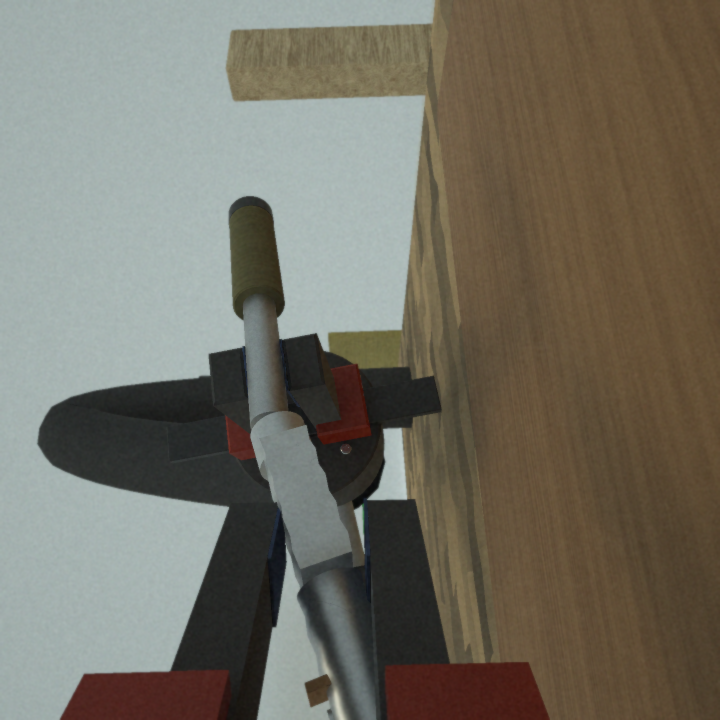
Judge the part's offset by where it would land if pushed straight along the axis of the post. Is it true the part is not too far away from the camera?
Yes

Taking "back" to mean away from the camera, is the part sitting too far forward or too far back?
too far forward

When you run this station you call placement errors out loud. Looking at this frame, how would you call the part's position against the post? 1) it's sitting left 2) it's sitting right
2

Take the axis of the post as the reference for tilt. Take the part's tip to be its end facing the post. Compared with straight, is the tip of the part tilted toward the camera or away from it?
The tip is tilted 4.0° away from the camera.

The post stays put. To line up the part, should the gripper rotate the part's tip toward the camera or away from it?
Rotate the tip 4.0° toward the camera.

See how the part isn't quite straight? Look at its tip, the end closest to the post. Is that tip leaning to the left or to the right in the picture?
Left

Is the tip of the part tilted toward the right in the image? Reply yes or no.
no

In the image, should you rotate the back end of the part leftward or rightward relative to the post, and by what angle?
Leftward, 9.3°
